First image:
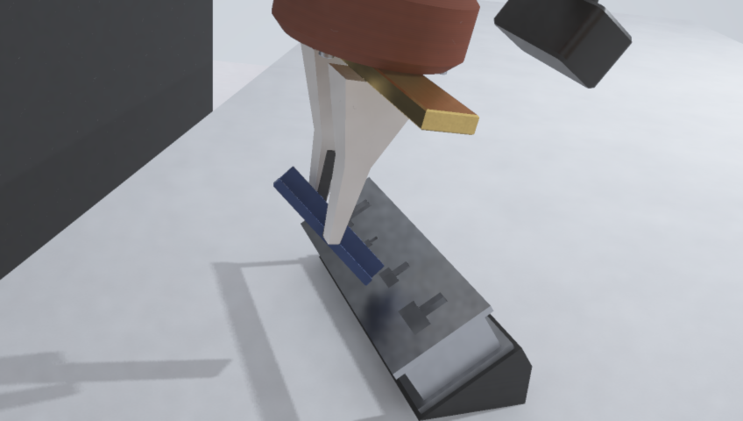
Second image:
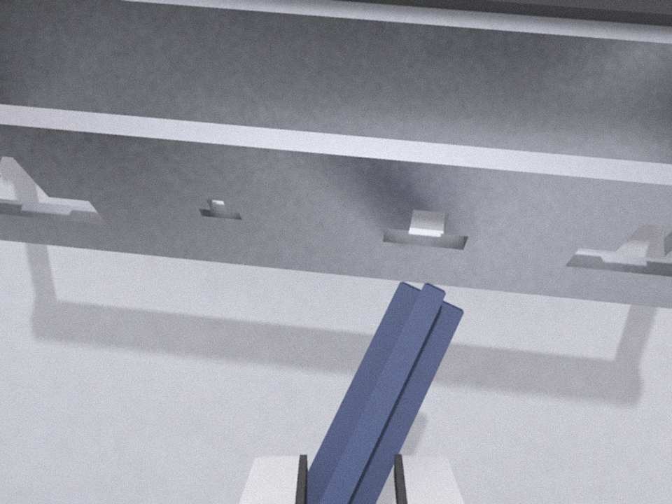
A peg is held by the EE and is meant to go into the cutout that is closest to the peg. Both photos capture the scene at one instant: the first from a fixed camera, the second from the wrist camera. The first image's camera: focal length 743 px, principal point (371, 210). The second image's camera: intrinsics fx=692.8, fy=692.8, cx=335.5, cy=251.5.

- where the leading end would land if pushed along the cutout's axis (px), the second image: (436, 251)
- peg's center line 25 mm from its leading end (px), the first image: (330, 227)
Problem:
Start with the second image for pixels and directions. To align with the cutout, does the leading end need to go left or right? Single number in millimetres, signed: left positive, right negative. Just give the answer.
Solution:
2
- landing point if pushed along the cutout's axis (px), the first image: (381, 285)
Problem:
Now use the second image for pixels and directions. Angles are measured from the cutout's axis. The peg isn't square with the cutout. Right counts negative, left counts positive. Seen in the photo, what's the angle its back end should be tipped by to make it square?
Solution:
-20.8°
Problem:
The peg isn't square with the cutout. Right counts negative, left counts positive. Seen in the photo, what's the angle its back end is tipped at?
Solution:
20.8°
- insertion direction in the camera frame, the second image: [0.12, -0.92, 0.37]
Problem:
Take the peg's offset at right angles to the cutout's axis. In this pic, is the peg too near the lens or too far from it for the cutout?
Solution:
Too far
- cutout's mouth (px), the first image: (395, 272)
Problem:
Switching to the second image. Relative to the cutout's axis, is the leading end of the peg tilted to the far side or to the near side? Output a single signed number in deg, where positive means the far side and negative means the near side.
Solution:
-7.2
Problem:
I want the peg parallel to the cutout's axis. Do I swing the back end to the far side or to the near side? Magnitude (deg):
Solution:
7.2° to the near side
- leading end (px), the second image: (433, 292)
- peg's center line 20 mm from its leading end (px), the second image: (373, 419)
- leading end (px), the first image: (374, 274)
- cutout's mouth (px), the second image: (426, 229)
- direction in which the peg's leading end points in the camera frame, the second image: [0.45, -0.88, 0.19]
